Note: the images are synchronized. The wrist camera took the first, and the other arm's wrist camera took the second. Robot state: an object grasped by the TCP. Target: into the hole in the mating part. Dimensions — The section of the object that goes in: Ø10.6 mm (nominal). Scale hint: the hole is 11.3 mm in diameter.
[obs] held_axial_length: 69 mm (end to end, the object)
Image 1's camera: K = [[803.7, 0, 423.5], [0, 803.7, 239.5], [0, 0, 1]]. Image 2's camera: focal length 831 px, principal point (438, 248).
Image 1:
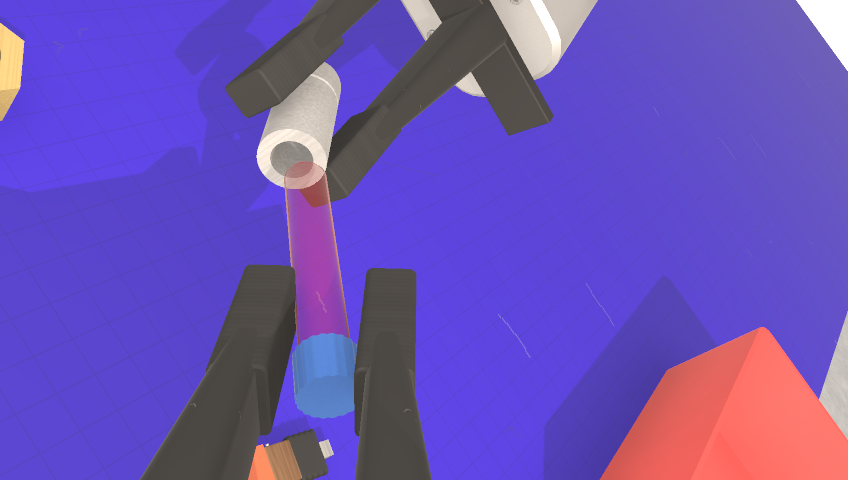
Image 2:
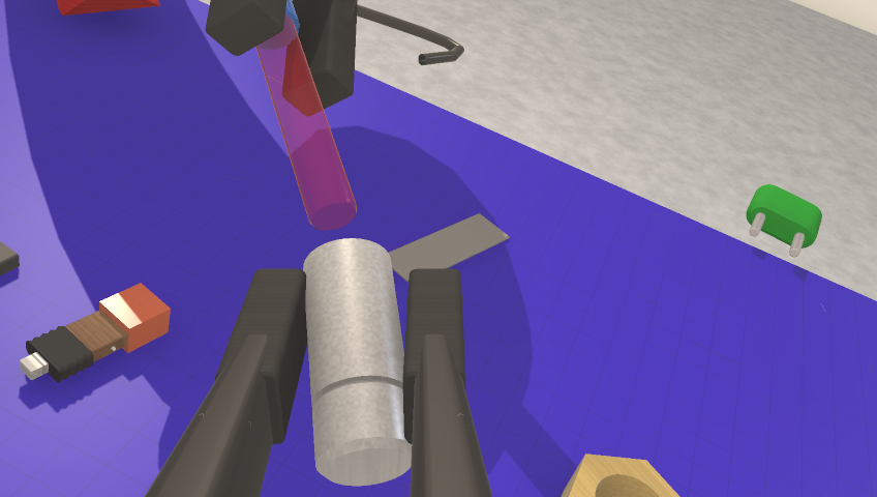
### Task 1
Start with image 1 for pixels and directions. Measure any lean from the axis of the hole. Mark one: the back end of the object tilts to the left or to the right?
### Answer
right

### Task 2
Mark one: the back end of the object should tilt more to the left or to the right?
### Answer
left

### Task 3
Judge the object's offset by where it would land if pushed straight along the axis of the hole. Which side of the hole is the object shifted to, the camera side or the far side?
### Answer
The camera side, 2.4 mm.

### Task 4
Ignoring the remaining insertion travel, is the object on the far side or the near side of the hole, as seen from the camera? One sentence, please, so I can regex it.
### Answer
It is on the near side.

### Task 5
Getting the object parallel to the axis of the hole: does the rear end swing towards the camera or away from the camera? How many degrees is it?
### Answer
Towards, 2°

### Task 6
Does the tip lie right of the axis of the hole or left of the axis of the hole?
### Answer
Right

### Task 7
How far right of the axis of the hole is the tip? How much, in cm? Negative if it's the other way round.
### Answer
0.43

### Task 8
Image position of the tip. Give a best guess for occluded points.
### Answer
(305, 176)

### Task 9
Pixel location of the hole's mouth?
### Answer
(291, 159)

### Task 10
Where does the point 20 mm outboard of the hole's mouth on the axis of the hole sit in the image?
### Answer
(280, 202)

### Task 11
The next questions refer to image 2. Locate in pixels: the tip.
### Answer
(334, 216)

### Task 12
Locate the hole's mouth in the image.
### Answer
(347, 266)

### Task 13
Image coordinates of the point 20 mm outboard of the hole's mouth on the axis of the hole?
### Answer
(340, 194)

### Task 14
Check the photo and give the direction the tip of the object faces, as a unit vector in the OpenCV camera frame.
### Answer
[0.32, 0.81, -0.49]

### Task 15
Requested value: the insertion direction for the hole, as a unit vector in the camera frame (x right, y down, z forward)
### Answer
[0.15, 0.78, -0.61]

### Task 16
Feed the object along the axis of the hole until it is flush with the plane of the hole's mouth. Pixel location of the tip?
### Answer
(337, 253)

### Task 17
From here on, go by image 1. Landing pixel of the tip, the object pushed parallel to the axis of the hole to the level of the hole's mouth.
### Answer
(309, 156)

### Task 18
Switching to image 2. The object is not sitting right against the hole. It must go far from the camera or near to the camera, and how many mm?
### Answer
Far from the camera, by 4.6 mm.

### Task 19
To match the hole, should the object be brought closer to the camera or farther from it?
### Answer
Farther
